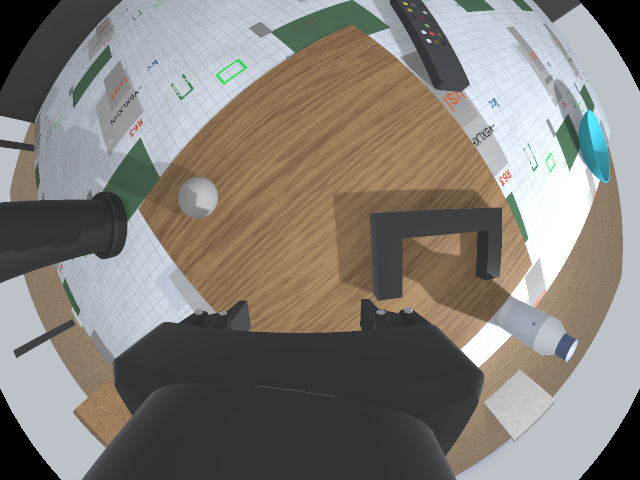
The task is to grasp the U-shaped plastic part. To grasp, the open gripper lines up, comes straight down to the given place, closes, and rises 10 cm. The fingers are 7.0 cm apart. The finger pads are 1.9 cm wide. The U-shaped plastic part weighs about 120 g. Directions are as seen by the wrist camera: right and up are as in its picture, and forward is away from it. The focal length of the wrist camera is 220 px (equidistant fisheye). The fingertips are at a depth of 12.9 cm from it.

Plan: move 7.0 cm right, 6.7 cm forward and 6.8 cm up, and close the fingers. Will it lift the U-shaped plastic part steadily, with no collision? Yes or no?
No

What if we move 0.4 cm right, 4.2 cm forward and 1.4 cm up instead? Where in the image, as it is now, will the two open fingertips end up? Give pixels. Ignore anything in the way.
[269, 281] and [357, 279]

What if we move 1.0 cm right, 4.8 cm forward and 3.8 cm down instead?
[279, 337] and [359, 335]

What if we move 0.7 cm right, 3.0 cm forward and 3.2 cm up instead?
[268, 259] and [363, 257]

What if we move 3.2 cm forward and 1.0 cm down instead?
[262, 313] and [352, 312]

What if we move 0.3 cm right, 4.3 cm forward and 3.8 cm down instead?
[271, 339] and [353, 338]

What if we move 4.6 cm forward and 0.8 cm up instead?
[265, 287] and [351, 285]

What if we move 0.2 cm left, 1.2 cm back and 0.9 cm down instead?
[240, 333] and [359, 334]

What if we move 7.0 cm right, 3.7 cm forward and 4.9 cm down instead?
[349, 354] and [425, 345]
